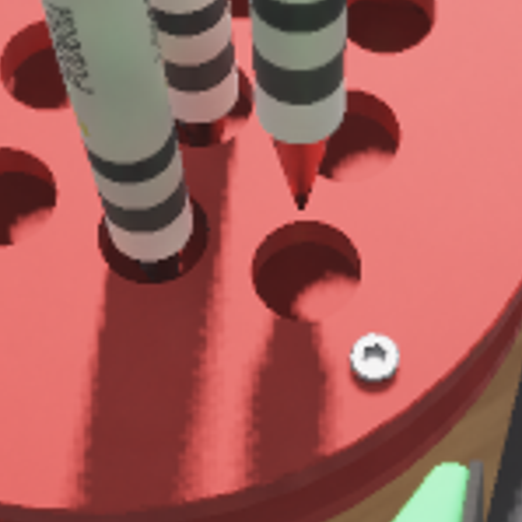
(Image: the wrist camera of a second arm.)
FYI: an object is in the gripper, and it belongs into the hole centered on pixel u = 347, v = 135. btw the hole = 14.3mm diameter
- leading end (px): x=301, y=207
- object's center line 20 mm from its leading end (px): x=300, y=127
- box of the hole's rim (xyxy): [294, 89, 400, 182]
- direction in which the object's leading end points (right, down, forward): [-0.12, 0.50, 0.86]
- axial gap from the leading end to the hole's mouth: 2 mm
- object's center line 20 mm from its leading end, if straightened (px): x=296, y=138
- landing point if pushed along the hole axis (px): x=301, y=214
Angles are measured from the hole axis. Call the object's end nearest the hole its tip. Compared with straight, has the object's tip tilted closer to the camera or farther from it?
Closer to the camera.
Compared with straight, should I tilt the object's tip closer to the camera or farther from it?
Farther from the camera.
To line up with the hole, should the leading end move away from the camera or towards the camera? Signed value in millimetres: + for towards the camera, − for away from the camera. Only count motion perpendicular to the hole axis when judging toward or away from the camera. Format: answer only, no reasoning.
-12
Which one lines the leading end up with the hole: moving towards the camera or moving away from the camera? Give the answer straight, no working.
away
